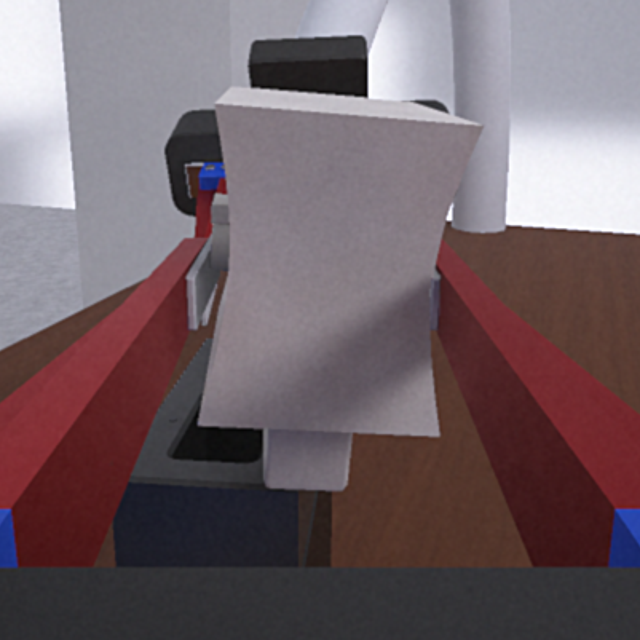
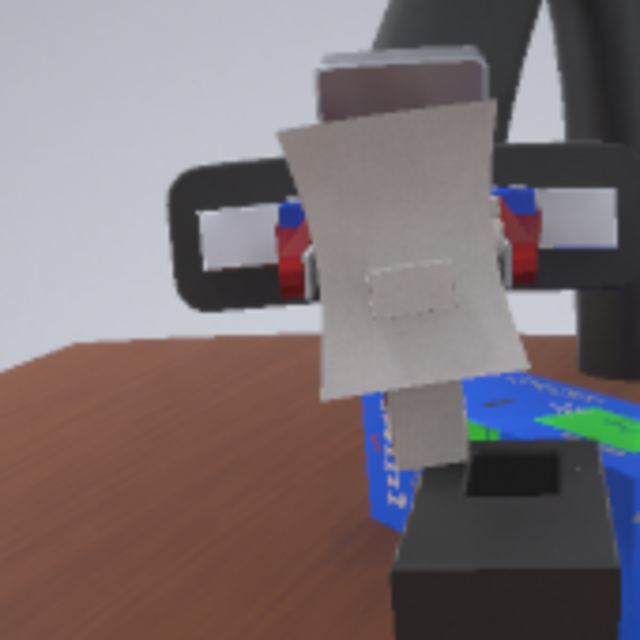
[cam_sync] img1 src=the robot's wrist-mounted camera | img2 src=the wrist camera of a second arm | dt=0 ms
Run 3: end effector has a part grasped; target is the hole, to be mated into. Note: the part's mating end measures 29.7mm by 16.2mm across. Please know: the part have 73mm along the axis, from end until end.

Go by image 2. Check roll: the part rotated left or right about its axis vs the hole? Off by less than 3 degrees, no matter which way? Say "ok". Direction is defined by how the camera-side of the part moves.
Right
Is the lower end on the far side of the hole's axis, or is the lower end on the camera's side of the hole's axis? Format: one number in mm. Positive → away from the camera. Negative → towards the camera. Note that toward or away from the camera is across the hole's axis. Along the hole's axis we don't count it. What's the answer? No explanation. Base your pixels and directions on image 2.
14.5
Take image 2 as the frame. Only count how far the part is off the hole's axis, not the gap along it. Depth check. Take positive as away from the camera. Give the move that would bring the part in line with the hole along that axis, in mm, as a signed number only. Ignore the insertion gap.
-14.5
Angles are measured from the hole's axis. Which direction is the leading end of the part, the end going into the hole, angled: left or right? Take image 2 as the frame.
right
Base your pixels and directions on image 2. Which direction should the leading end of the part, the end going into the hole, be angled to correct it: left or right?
left
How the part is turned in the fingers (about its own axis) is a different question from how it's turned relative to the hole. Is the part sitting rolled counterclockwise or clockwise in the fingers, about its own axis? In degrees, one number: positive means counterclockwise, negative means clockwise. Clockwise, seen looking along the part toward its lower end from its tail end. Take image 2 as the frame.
4
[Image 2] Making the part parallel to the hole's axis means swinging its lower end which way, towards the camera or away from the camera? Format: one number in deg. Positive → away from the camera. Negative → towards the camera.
0
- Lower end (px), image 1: [301, 451]
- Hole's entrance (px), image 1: [228, 422]
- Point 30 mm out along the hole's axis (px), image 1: [224, 300]
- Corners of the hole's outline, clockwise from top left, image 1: [206, 390], [278, 394], [255, 461], [168, 456]
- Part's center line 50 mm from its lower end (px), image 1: [322, 222]
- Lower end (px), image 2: [428, 448]
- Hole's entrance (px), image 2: [513, 470]
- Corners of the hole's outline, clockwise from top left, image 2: [473, 450], [557, 448], [560, 494], [464, 495]
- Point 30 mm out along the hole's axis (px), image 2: [509, 329]
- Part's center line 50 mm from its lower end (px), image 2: [396, 225]
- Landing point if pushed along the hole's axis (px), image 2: [429, 454]
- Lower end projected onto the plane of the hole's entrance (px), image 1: [301, 457]
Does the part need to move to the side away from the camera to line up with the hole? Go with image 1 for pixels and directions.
Yes
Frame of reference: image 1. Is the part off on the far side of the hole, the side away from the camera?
No
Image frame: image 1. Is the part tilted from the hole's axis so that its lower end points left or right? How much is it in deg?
Left, 5 degrees
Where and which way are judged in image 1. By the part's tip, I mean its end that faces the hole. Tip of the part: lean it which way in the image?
Right
